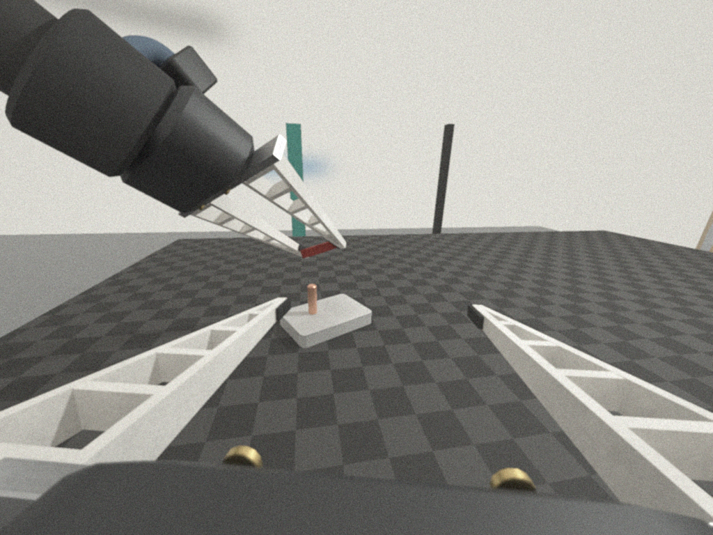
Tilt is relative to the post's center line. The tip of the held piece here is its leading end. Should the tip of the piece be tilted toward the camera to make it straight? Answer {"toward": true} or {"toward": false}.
{"toward": false}
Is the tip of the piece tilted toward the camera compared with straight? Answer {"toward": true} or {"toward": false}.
{"toward": true}
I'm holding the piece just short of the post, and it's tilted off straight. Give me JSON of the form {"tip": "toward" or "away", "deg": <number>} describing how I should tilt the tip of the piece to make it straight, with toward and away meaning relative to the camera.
{"tip": "away", "deg": 14}
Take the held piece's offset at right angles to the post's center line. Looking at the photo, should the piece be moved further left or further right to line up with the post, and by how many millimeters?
Further left, 10 mm
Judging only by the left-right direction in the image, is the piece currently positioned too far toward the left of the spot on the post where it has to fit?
No
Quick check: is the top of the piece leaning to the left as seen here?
Yes.
